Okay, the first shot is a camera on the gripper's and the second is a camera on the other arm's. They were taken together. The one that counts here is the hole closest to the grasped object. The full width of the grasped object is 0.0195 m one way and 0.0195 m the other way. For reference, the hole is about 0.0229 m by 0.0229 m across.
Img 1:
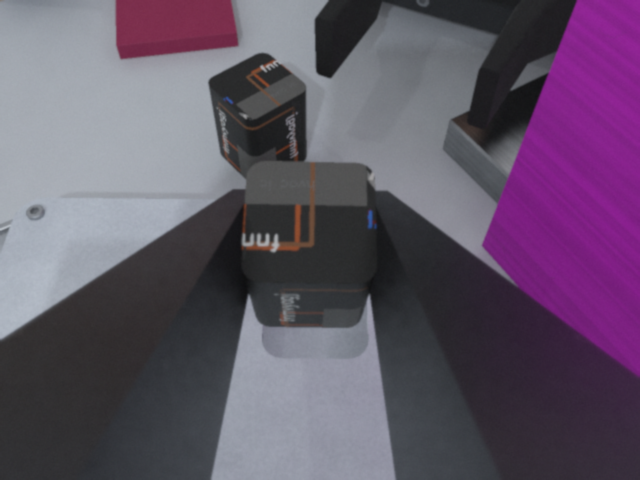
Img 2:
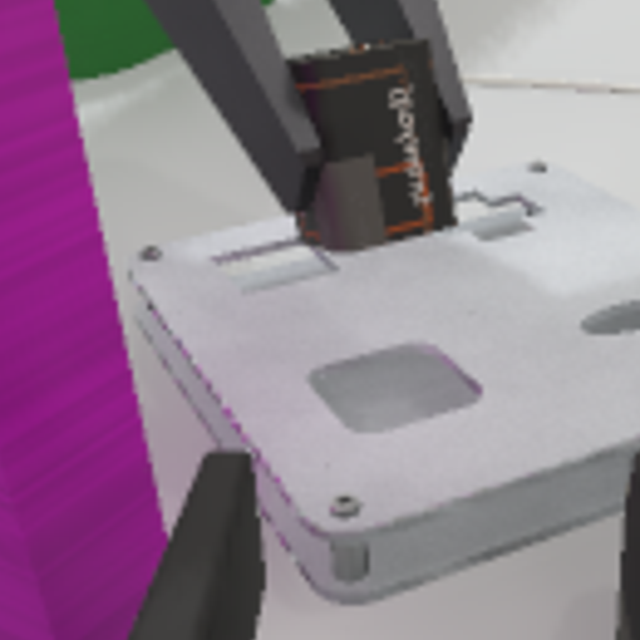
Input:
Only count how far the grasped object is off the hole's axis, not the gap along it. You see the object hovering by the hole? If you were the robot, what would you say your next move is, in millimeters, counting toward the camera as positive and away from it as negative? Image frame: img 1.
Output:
-5.4 mm
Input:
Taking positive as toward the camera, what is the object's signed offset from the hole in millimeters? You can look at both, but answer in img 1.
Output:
+5.4 mm
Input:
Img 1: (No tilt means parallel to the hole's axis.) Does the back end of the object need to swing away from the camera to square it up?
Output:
Yes
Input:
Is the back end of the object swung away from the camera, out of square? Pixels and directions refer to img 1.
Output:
No
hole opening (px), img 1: (315, 310)
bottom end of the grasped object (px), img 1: (309, 276)
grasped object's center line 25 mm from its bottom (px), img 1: (310, 222)
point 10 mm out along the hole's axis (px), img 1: (315, 287)
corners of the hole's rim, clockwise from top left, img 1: (266, 266), (365, 267), (369, 359), (260, 358)
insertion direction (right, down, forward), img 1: [-0.01, 0.57, 0.82]
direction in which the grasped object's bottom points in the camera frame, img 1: [-0.02, 0.37, 0.93]
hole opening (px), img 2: (394, 385)
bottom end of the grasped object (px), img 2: (376, 232)
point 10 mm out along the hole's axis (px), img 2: (390, 328)
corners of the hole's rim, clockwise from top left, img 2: (298, 372), (426, 337), (494, 398), (356, 440)
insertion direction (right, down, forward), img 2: [0.04, 0.83, 0.55]
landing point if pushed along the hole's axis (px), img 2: (386, 368)
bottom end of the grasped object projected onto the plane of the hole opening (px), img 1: (309, 332)
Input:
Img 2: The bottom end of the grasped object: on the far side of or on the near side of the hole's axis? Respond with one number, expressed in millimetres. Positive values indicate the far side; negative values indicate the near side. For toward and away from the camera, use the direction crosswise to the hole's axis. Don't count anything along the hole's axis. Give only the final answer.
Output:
5.5
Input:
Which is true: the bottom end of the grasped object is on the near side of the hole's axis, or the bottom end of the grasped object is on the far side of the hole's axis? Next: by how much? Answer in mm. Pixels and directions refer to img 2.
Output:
far side, 5.5 mm
